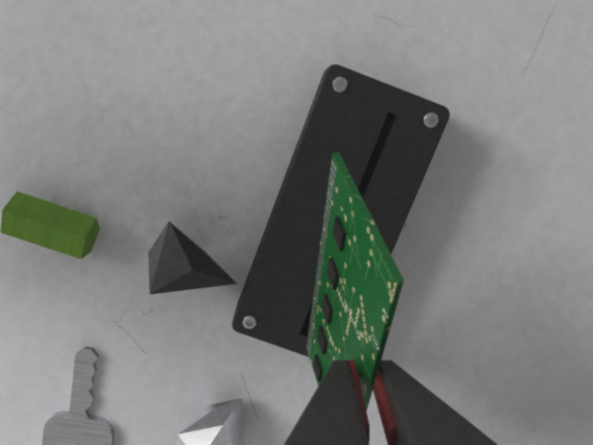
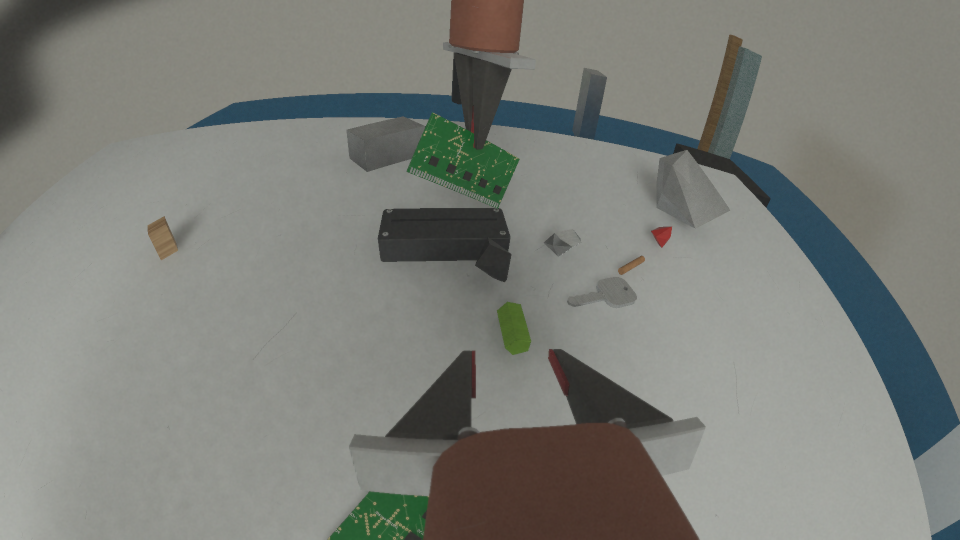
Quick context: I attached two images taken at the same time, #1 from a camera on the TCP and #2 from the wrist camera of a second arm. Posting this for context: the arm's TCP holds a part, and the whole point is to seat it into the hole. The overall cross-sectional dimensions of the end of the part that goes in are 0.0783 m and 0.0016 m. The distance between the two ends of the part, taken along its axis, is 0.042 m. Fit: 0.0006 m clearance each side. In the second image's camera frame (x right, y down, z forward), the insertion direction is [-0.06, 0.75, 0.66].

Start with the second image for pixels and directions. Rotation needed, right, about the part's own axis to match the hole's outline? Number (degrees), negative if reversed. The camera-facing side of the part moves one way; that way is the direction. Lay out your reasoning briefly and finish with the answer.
Across its leading end, its midline runs from (408, 172) to (495, 207)
Matched to the hole, that would run from (405, 170) to (503, 211)
So it's rolled about 21° right
Answer: -21
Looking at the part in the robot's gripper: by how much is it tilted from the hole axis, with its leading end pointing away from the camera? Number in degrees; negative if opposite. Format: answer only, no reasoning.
-27
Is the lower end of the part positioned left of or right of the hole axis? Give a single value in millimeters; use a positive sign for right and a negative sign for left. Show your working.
Leading end at (455, 191), hole at (444, 219)
Gap along the axis ≈ 28.4 mm
Pushed straight in, it lands at (454, 225)
Its miss has a component of 10.3 px right
Scale that way ≈ 1.35 px/mm
Offset = 10.3 / 1.35 = 7.6 mm
Answer: 7.6
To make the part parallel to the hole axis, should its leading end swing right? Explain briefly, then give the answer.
Leading end at (455, 191)
30 mm back along its center line: (473, 151)
If it were straight, that would be at (457, 151)
The difference has a component of 16.3 px right
At about 1.51 px/mm, that's 16.3 / 1.51 = 10.8 mm
Its tail end leans asin(10.8 / 30) = 21° that way, so its leading end points left
Answer: yes
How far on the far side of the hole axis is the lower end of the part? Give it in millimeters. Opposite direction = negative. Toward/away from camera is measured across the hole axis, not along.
-7.3
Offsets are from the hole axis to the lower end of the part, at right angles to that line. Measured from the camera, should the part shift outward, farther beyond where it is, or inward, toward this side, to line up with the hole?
Outward
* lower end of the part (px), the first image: (319, 265)
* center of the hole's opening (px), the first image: (346, 229)
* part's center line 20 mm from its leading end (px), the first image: (341, 321)
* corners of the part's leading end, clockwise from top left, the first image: (331, 158), (337, 157), (311, 344), (306, 344)
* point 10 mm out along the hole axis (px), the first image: (348, 236)
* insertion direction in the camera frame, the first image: [0.00, -0.21, 0.98]
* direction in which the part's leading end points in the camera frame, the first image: [-0.25, -0.67, 0.70]
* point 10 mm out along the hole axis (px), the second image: (444, 208)
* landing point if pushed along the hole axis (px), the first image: (316, 241)
